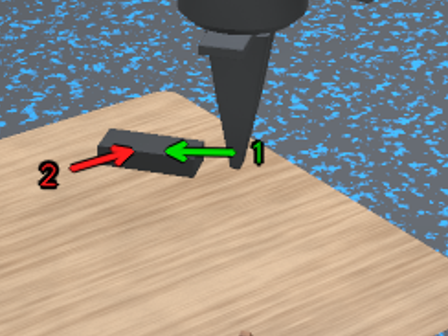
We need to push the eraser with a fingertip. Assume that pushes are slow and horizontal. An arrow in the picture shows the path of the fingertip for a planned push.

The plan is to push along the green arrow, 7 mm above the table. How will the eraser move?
It slides along with almost no turn.
